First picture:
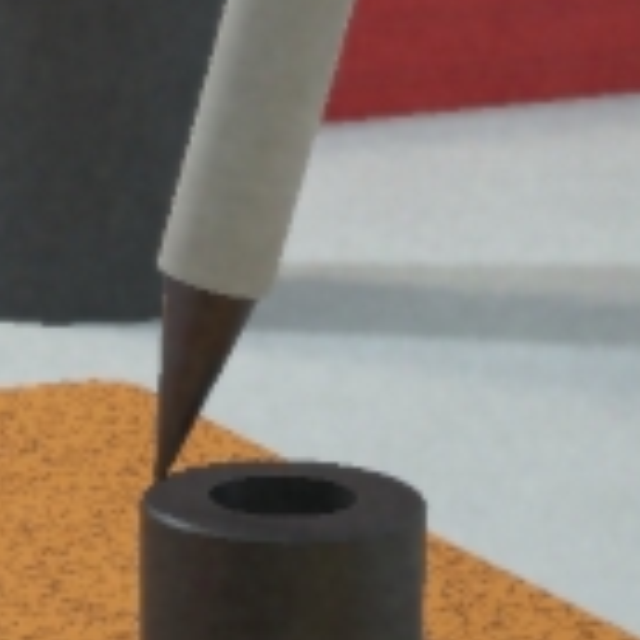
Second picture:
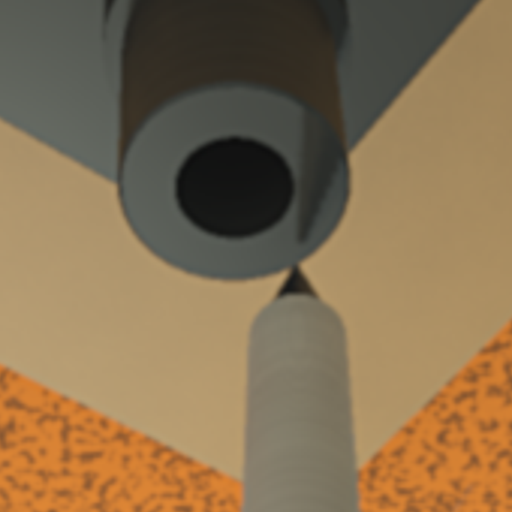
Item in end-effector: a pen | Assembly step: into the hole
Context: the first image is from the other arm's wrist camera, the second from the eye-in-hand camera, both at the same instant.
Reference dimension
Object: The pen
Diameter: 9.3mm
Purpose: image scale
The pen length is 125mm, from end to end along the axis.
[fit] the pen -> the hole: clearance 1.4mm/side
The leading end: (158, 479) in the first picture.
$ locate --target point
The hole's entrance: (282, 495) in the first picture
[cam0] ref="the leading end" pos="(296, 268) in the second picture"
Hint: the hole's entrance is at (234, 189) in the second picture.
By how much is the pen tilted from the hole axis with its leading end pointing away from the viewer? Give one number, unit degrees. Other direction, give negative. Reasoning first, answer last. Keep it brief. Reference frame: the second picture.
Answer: Leading end at (296, 268)
30 mm back along its center line: (298, 402)
If it were straight, that would be at (313, 472)
The difference has a component of 63.1 px toward the viewer
At about 8.37 px/mm, that's 63.1 / 8.37 = 7.5 mm
Its back end leans asin(7.5 / 30) = 14° that way, so its leading end points away from the viewer
Answer: 14

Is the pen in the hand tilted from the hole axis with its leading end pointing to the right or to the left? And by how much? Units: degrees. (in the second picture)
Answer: 2 degrees right

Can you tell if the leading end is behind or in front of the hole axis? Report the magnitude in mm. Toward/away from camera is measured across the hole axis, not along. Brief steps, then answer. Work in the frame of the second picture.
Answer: The second picture: leading end at (296, 268), hole at (234, 189)
The first picture: leading end at (158, 479), hole at (282, 495)
Let g be the gap along the axis, d the offset away from the second picture's camera, and s the offset to the right in the second picture
s ≈ 5.6 mm
In the second picture it looks 8.1 mm out along the axis: 0.56 g + 0.83 d - 0.02 s = 8.1
In the first picture it looks 1.0 mm out along the axis: 0.96 g + 0.08 d - 0.27 s = 1.0
Solving: g = 1.9 mm, d = 8.6 mm
Answer: 8.6 mm behind
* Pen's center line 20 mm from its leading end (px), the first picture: (223, 245)
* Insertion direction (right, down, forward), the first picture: [0.03, 0.97, 0.23]
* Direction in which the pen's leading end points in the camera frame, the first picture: [-0.22, 0.93, 0.30]
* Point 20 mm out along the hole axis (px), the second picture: (240, 316)
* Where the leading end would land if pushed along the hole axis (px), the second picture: (295, 257)
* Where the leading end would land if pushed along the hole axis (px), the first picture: (158, 503)
